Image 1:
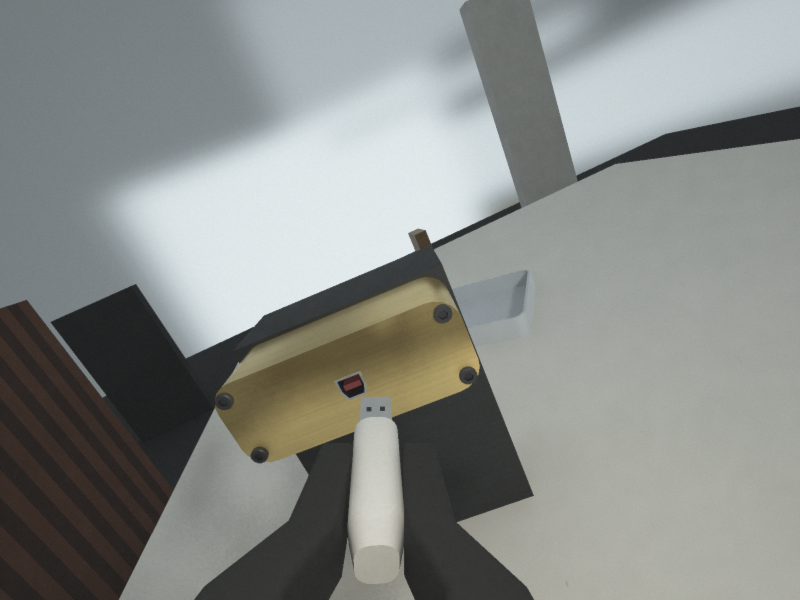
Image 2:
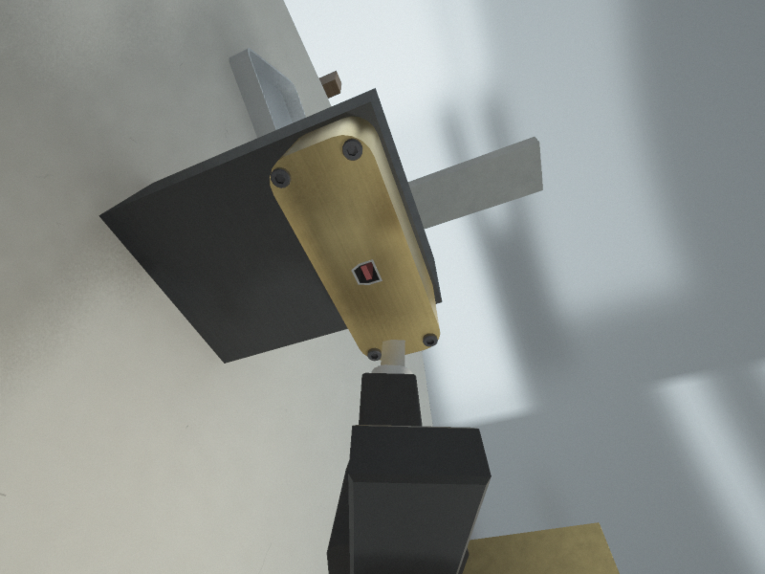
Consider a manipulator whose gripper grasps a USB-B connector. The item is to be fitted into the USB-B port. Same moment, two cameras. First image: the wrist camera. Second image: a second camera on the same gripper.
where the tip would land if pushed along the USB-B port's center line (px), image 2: (393, 295)
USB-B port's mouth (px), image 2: (366, 273)
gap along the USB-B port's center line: 29.8 mm
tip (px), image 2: (393, 347)

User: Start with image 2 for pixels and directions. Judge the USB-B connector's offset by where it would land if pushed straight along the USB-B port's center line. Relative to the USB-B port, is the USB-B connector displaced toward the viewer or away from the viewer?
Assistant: Away from the viewer

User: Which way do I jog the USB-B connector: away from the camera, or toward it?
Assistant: toward
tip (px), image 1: (376, 407)
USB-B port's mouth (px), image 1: (352, 386)
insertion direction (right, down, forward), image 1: [-0.03, -0.31, 0.95]
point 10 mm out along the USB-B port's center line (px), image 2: (364, 288)
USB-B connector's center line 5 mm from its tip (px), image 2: (392, 359)
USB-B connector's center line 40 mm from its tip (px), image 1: (376, 540)

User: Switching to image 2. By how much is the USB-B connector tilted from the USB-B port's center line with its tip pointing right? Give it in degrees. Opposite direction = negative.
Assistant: 1.9
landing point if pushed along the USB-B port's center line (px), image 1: (378, 358)
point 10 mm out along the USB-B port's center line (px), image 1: (349, 402)

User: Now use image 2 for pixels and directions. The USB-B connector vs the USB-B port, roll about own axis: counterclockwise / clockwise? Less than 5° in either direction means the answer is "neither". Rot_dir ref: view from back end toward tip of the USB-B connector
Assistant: clockwise

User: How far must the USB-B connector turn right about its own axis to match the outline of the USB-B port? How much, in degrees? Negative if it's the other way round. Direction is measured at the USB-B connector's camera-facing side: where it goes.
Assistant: -22.9

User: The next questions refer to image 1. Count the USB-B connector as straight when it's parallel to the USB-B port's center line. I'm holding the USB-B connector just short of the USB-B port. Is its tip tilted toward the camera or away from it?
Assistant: Toward the camera.

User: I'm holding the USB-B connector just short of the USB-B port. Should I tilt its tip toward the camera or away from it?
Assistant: Away from the camera.
